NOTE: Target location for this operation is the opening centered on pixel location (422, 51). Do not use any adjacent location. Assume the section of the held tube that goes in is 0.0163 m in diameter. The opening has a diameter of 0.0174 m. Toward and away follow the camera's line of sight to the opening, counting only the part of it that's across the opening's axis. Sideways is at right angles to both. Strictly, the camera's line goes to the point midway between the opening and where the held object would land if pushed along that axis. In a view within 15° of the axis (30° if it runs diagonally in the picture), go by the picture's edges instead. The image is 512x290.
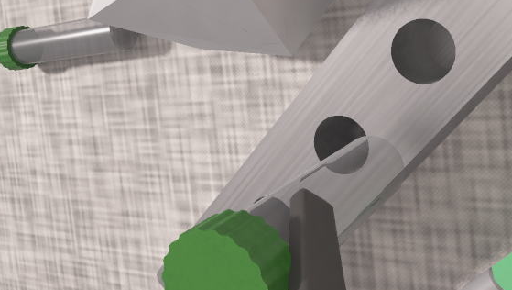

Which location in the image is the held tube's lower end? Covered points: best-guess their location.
x=374, y=166
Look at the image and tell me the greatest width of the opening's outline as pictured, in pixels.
66 px
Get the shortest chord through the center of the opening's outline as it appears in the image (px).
64 px
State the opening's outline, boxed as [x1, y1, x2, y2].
[391, 18, 455, 84]
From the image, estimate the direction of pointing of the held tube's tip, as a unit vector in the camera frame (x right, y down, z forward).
[0.51, -0.15, 0.85]
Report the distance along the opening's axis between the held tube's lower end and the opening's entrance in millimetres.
18 mm
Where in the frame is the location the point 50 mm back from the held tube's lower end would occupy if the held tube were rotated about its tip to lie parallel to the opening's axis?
x=274, y=228
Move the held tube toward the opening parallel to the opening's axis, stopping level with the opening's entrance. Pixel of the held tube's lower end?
x=398, y=151
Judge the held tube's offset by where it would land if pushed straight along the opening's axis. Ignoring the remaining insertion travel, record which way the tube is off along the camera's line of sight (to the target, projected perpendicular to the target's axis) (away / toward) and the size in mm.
Away, 19 mm
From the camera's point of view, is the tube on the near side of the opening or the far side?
The far side.
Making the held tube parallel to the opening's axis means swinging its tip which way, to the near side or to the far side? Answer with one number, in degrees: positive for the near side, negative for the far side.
+1
